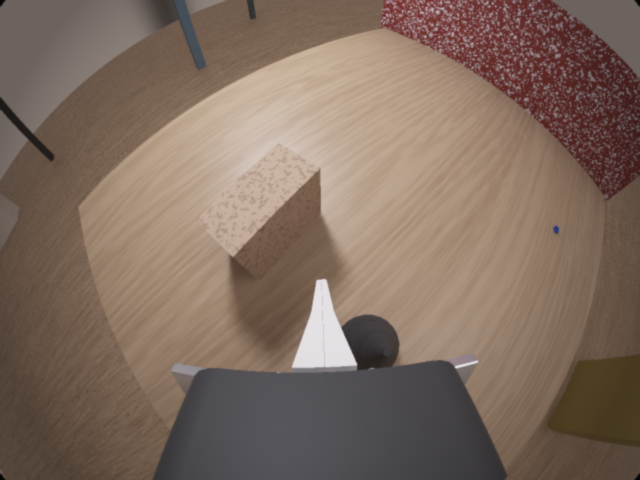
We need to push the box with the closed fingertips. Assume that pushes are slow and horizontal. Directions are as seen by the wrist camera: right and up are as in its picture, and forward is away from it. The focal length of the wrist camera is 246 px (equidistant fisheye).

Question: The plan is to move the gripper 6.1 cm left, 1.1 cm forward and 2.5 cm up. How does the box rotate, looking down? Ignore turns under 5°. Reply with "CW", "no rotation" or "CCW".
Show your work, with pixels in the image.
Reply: The push goes from (321, 286) to (239, 248).
In the image, it goes mostly left.
The center of mass is at (267, 215). Projected to the push's height, it's at (263, 207).
The push's line passes below the center of mass.
Pushing left, below the center of mass, turns it clockwise.
Answer: CW
